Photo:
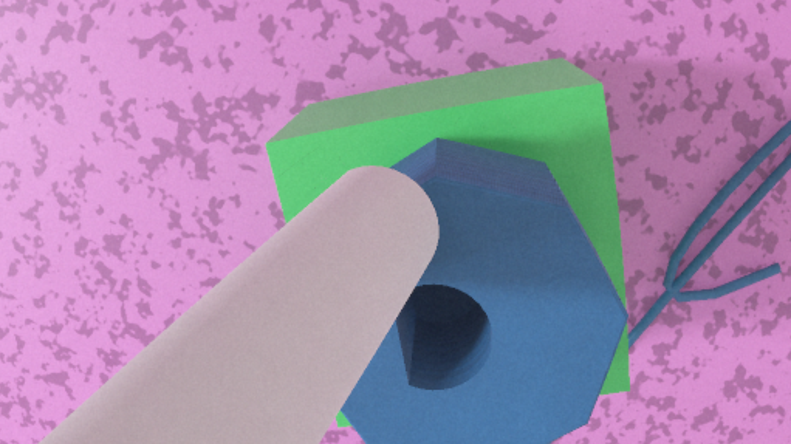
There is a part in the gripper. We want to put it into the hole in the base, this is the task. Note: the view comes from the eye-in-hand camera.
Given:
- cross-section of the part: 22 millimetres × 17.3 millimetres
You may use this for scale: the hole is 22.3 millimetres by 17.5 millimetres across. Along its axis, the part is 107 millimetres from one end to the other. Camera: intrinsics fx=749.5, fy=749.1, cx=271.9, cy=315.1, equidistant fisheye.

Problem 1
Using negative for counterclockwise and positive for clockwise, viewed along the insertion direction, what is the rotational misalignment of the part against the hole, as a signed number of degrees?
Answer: +18°
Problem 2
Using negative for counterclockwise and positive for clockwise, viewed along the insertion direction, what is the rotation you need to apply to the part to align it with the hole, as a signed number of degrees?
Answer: -18°
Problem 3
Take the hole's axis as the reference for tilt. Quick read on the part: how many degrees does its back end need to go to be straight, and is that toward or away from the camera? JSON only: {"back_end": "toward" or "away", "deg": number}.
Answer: {"back_end": "toward", "deg": 4}
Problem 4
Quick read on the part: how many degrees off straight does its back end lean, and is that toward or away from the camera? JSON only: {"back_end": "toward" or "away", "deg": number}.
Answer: {"back_end": "away", "deg": 4}
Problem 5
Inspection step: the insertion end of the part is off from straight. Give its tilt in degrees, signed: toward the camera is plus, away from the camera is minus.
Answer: 4°
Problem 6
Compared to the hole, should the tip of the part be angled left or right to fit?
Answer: Left.
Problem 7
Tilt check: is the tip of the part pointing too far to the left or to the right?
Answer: right
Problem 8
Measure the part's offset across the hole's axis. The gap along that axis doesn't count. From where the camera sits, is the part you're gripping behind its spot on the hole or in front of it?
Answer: In front
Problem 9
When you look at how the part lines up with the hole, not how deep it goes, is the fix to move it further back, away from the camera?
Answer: Yes
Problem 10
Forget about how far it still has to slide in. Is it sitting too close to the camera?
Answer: Yes
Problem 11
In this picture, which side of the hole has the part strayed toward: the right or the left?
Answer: It has strayed toward the left.
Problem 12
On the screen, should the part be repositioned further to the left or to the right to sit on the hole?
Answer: It should be repositioned further to the right.
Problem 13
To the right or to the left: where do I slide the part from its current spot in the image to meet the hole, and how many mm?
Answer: To the right, 13.0 mm
